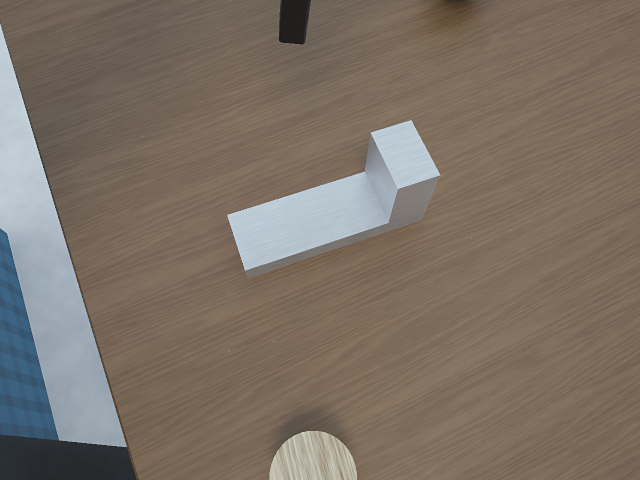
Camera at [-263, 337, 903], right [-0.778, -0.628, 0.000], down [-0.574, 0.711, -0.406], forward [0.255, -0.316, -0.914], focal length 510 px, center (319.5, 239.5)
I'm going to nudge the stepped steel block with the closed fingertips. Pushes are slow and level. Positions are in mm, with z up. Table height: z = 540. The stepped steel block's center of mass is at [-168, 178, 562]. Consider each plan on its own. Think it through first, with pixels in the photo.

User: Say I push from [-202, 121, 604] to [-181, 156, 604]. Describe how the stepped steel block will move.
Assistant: Center of mass: [354, 200]
Path: [446, 144] to [392, 161]
The line of the push goes through the center of mass.
That leaves almost no lever to turn it.
Answer: It slides along with almost no turn.

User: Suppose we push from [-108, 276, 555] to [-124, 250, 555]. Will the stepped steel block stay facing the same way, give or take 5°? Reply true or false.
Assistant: Center of mass: [354, 200]
Path: [209, 252] to [248, 239]
The line of the push goes through the center of mass.
That leaves almost no lever to turn it.
Answer: true

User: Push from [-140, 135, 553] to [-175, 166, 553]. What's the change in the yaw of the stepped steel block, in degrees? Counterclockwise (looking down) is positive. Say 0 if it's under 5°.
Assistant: Center of mass: [354, 200]
Path: [358, 151] to [370, 201]
Looking along the push, its line passes 14 mm left of the center of mass.
Pushing on the left turns it clockwise.
Answer: -26

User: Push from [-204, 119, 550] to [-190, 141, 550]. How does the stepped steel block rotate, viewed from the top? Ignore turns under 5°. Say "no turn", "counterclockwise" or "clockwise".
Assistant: Center of mass: [354, 200]
Path: [433, 182] to [404, 191]
The line of the push goes through the center of mass.
That leaves almost no lever to turn it.
Answer: no turn
